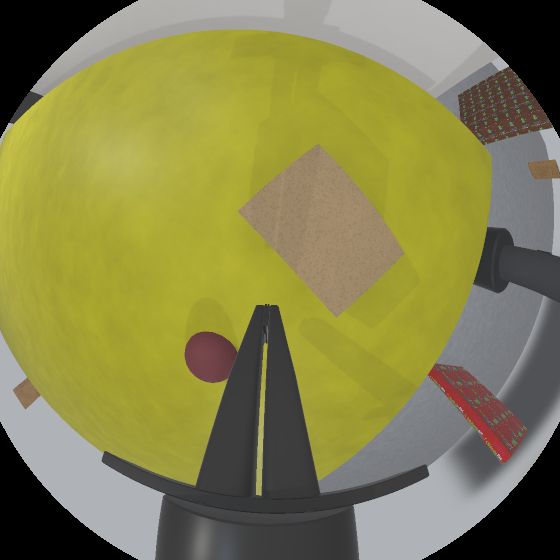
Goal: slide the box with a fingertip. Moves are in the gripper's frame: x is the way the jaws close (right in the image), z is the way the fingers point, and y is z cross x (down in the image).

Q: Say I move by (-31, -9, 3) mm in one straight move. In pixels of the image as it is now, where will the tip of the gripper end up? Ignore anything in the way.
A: (223, 299)

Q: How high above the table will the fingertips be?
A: 26 mm

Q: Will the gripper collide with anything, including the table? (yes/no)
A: no

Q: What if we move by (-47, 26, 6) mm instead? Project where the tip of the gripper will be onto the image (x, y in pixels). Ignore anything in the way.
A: (212, 331)

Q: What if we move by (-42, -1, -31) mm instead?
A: (196, 342)
